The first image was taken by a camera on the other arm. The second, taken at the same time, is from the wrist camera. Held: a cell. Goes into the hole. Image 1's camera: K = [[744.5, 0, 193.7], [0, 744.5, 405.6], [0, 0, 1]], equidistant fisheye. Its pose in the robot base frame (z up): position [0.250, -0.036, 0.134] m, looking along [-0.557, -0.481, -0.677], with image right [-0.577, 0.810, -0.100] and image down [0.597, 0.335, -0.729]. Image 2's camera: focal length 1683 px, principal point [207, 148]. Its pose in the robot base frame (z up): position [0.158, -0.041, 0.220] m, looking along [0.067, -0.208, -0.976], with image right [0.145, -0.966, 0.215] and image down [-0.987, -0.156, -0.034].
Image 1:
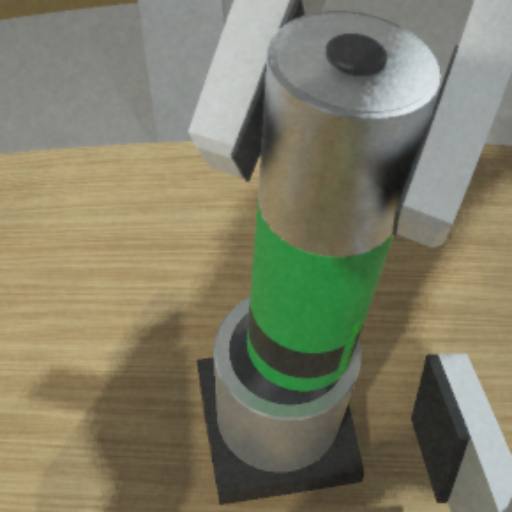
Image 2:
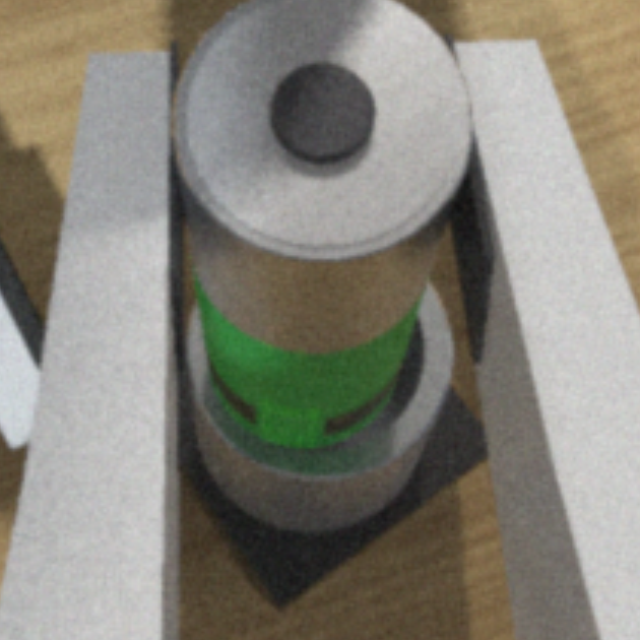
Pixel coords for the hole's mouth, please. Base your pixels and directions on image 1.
[288, 350]
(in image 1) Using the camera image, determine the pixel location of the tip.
[300, 343]
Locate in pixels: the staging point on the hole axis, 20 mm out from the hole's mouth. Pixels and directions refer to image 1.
[295, 298]
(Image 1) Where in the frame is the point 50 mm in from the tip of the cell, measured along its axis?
[335, 168]
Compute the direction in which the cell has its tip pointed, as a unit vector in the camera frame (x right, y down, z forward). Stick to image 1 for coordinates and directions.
[0.02, 0.41, 0.91]
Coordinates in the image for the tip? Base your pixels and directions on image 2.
[302, 352]
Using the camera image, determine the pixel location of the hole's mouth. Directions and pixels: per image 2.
[319, 346]
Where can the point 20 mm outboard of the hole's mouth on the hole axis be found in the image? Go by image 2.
[326, 292]
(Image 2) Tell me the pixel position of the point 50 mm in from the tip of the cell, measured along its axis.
[314, 207]
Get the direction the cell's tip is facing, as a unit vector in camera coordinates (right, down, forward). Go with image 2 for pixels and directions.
[0.03, 0.35, 0.94]
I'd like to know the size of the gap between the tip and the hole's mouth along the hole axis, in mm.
2.5 mm
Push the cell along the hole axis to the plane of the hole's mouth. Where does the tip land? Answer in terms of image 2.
[302, 358]
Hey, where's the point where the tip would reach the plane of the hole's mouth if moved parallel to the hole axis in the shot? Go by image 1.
[299, 349]
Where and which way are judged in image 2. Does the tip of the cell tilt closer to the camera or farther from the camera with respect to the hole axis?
farther
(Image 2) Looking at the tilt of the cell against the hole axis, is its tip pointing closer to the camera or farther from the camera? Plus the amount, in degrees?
farther, 2.0°
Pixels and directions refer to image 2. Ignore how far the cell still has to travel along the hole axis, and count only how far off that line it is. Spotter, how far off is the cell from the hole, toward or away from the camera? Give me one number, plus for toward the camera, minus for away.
+1.5 mm
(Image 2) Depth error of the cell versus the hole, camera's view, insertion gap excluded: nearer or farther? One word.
nearer
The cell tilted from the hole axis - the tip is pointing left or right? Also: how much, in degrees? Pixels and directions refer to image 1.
left, 1.0°
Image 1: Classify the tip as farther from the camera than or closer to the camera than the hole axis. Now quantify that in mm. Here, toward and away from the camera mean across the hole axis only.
farther, 0.7 mm
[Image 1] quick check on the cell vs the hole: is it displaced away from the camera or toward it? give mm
away from the camera, 0.7 mm
